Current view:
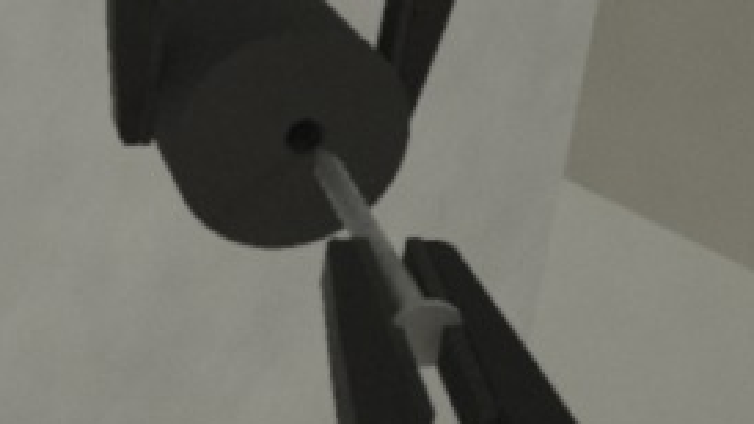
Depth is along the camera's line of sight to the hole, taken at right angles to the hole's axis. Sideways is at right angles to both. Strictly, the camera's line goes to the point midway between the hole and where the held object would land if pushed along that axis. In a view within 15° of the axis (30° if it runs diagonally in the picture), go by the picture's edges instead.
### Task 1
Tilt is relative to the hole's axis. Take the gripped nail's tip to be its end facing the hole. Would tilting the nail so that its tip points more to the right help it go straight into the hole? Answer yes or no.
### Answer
no
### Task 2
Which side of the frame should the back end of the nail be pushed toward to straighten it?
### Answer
Right
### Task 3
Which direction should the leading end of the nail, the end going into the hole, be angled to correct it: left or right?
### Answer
left
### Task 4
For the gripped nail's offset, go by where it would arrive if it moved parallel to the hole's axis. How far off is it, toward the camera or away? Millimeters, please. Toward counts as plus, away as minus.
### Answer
-1 mm
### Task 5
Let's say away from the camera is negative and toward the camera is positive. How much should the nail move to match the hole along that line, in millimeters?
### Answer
+1 mm
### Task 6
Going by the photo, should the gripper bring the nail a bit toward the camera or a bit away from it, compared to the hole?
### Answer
A bit toward the camera, 1 mm.
